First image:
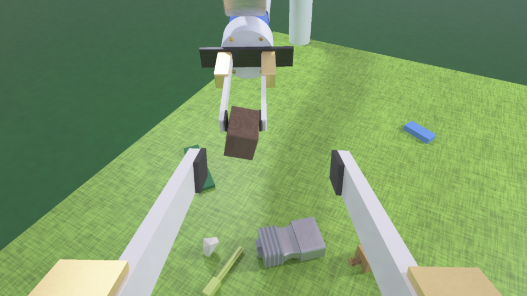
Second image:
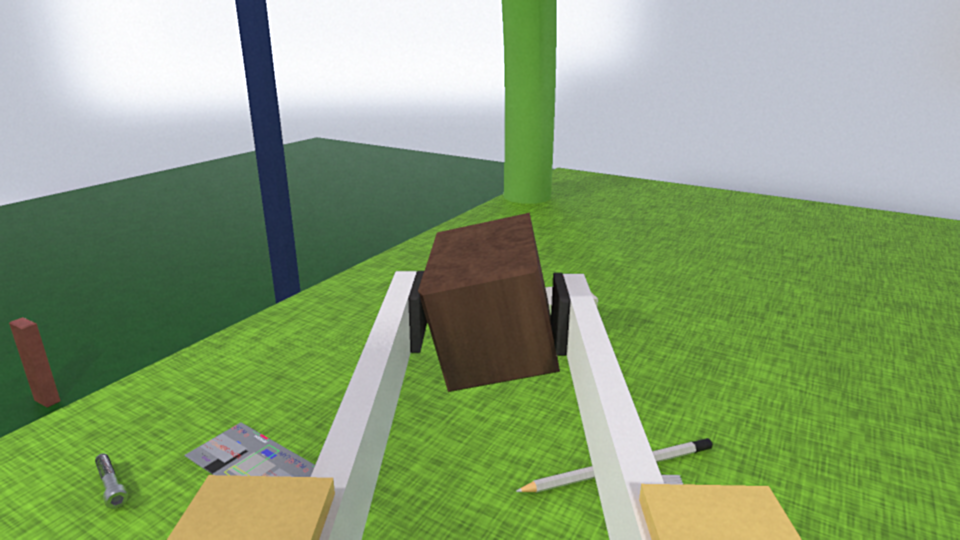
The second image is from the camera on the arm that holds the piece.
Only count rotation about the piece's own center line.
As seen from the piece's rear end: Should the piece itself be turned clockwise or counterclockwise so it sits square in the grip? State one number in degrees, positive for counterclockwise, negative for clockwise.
-14
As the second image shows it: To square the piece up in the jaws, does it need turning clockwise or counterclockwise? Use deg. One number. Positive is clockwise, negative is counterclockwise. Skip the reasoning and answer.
14
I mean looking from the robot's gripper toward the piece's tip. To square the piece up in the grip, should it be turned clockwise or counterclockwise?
clockwise
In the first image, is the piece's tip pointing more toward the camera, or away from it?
toward
